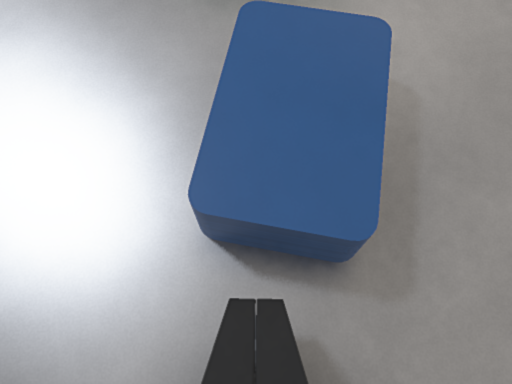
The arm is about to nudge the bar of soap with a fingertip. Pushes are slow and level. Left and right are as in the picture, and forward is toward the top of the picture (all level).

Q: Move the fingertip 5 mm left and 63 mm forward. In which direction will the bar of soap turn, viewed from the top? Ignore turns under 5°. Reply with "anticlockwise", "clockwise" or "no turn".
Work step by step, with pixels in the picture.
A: The push goes from [255, 330] to [241, 150].
In the picture, it goes mostly up.
The center of mass is at [296, 125].
The push's line passes left of the center of mass.
Pushing up, left of the center of mass, turns it clockwise.
Answer: clockwise
